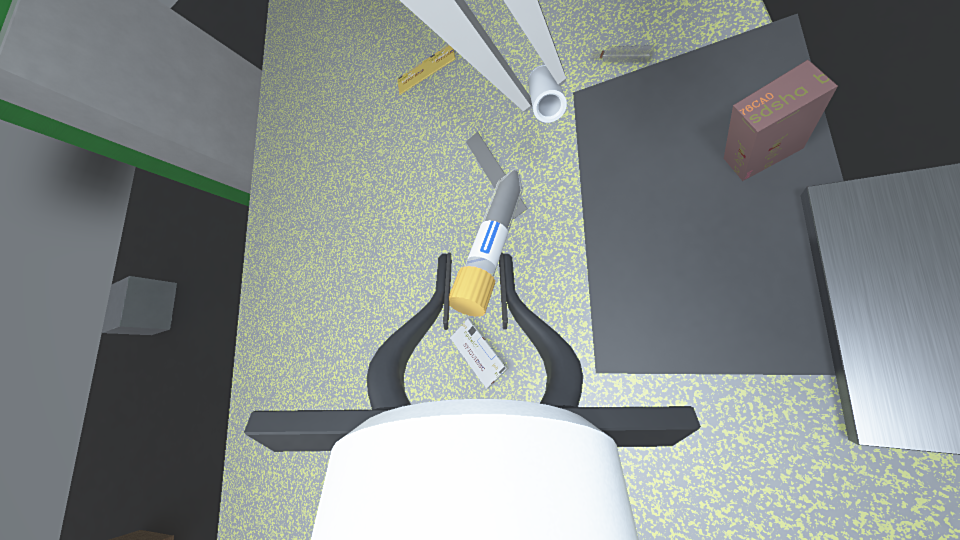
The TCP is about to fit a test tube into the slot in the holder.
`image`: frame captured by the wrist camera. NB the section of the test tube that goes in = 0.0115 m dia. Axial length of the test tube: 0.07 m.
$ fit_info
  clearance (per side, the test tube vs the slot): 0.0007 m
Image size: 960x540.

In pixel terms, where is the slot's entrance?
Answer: [549, 106]

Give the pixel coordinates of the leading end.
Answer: [515, 171]

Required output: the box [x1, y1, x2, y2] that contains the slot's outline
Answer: [538, 95, 561, 117]

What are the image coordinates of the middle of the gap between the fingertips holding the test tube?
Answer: [475, 256]

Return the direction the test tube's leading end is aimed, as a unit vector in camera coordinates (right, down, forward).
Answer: [0.30, -0.82, 0.48]

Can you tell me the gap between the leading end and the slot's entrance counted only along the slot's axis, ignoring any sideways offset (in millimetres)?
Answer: 65 mm

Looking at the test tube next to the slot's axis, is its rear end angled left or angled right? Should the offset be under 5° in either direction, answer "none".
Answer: Left

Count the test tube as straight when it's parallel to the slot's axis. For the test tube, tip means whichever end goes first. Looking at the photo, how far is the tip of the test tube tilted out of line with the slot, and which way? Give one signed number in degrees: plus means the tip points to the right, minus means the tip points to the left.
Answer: 20°

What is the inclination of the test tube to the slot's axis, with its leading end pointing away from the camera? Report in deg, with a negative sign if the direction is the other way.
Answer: -4

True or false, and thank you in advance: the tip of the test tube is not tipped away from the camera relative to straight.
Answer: True

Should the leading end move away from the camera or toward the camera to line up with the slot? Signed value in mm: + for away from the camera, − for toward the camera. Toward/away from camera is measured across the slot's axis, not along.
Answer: 9

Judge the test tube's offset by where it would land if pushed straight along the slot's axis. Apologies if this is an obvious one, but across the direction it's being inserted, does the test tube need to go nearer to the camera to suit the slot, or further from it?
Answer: further

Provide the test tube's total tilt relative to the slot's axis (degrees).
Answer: 20°
